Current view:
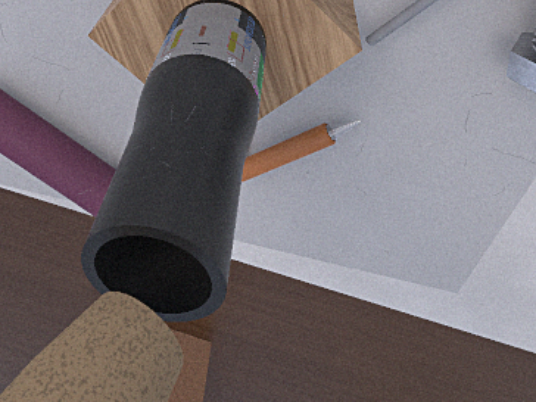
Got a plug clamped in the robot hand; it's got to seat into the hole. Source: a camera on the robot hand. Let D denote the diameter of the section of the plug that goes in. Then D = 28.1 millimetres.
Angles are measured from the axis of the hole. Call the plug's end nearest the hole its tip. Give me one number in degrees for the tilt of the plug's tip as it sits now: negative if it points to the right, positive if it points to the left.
-20°
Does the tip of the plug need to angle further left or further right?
Further left
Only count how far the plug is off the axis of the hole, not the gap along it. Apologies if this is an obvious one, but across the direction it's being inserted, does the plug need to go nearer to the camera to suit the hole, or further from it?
nearer
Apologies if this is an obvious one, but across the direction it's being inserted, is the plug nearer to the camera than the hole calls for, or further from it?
further
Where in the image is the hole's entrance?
(151, 276)
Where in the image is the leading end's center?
(139, 332)
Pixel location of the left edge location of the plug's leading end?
(99, 301)
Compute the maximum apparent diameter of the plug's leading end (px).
107 px
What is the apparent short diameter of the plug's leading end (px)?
47 px
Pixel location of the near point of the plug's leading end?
(146, 305)
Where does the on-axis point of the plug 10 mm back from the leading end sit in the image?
(111, 371)
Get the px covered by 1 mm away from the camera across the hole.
2.5
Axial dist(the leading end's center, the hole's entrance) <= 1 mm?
no
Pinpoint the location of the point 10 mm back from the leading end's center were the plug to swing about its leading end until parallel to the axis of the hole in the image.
(126, 379)
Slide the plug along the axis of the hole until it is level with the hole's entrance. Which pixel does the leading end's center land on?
(150, 290)
